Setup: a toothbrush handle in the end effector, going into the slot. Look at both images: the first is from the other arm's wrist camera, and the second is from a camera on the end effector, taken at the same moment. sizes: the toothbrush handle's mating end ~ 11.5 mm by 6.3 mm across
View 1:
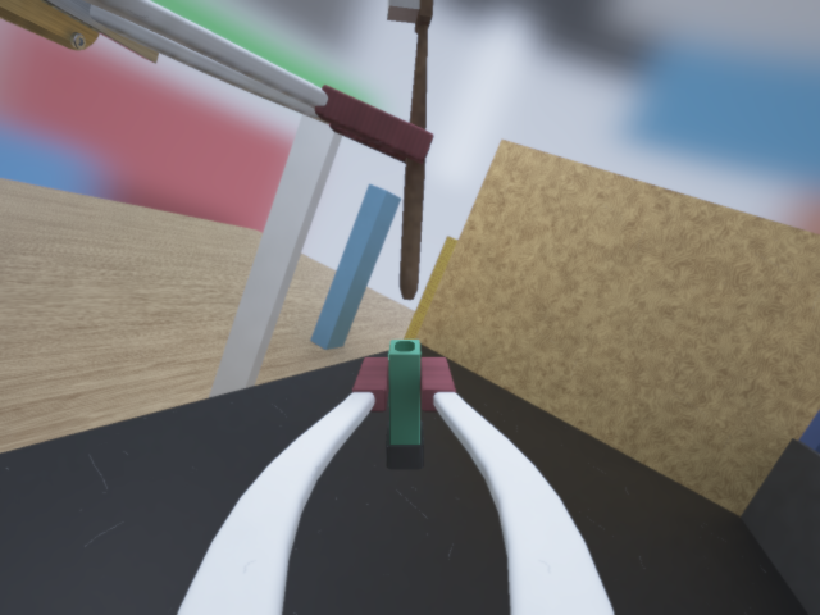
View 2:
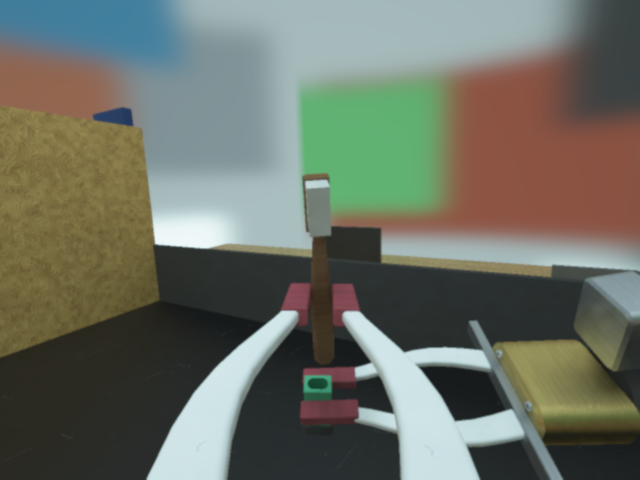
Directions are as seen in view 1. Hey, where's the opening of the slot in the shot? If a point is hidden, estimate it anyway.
(404, 346)

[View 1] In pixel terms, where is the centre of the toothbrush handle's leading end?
(407, 298)

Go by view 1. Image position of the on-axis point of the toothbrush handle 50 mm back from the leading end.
(416, 147)

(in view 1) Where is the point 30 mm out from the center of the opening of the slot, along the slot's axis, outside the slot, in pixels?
(404, 265)

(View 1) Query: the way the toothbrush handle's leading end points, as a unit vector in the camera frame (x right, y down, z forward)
[-0.06, 0.98, 0.20]

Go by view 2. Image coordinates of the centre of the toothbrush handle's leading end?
(324, 361)

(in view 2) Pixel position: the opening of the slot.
(317, 383)

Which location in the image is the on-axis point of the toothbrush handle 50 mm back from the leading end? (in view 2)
(321, 292)

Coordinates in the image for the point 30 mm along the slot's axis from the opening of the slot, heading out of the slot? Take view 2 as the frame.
(317, 350)

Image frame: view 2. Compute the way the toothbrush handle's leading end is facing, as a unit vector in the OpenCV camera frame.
[0.04, 0.88, 0.48]

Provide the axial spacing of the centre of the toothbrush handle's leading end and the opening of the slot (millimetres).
19.1 mm

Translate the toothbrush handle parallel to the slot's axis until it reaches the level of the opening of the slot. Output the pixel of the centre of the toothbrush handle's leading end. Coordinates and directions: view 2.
(324, 381)

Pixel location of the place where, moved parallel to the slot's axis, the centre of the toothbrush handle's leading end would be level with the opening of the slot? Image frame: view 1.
(407, 349)

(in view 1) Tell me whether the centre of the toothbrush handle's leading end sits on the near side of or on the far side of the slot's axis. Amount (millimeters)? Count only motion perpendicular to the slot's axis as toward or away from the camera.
near side, 4.0 mm

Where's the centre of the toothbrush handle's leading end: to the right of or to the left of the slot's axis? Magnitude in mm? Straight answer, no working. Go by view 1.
right, 1.1 mm

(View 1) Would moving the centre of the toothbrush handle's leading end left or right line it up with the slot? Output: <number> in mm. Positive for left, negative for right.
1.1

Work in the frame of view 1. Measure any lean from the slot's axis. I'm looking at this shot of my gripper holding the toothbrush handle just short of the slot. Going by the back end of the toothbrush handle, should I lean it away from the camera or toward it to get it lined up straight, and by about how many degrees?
Toward the camera, 2°

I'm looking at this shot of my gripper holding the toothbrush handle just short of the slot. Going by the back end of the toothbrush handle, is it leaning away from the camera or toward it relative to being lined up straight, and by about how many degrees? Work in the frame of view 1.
Away from the camera, 2°

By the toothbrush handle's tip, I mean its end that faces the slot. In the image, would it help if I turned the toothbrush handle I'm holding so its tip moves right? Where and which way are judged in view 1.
Yes

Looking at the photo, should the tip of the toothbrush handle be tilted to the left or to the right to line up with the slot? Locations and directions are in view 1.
To the right.

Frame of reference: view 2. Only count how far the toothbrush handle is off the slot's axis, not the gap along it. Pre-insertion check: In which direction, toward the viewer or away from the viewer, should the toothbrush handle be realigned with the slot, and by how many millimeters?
Toward the viewer, 1.1 mm
